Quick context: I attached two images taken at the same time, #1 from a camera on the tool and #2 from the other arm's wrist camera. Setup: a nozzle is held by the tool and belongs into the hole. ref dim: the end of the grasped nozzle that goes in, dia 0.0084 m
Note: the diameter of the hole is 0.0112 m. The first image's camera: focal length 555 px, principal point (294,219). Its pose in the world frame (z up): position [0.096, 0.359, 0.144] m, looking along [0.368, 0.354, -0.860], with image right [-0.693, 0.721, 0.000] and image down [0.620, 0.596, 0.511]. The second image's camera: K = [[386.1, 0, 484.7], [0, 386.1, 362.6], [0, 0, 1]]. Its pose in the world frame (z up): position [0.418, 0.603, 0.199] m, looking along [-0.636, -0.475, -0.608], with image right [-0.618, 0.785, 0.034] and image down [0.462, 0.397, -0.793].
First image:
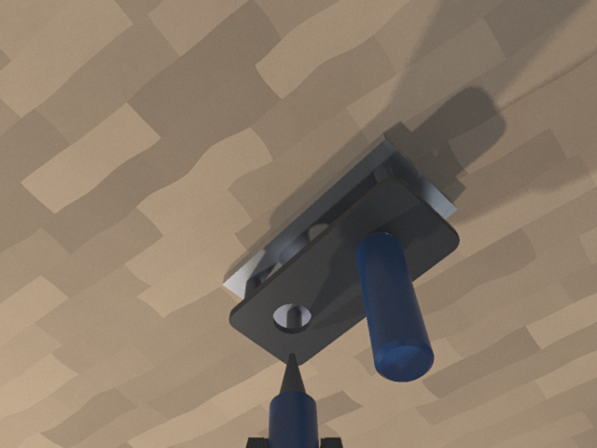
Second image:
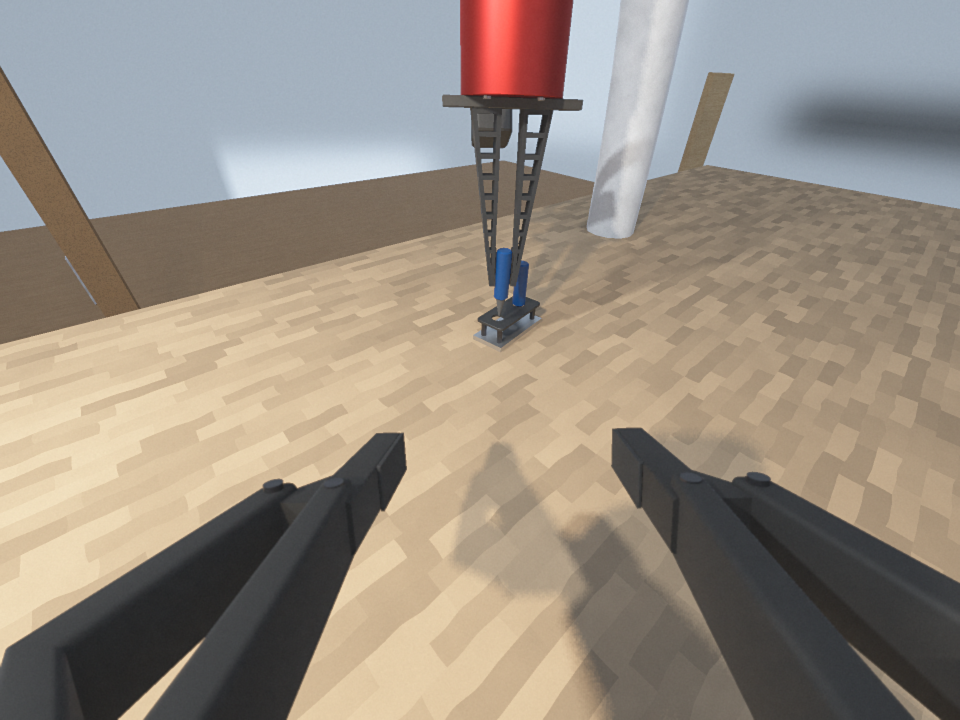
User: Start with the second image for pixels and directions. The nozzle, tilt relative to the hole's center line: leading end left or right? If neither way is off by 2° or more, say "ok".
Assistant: ok
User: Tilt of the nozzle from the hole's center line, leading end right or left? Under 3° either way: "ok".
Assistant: ok
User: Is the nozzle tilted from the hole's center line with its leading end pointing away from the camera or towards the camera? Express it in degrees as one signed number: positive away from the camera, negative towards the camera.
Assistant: 0
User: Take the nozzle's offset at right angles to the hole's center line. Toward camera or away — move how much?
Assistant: 7.5 mm away from the camera.
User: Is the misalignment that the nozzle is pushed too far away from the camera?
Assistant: No
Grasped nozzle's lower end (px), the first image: (292,355)
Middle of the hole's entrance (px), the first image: (292,319)
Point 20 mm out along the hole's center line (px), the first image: (291,371)
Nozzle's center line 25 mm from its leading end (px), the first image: (293,429)
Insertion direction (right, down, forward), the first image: [0.00, -0.51, 0.86]
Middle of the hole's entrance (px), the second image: (497,317)
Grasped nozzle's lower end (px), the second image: (499,315)
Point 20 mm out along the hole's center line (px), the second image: (499,297)
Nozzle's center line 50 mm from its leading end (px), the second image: (503,260)
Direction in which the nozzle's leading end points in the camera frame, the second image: [-0.05, 0.79, 0.61]
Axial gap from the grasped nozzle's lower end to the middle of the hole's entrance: 6.5 mm
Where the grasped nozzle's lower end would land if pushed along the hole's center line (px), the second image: (498,321)
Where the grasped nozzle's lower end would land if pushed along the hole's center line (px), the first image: (292,339)
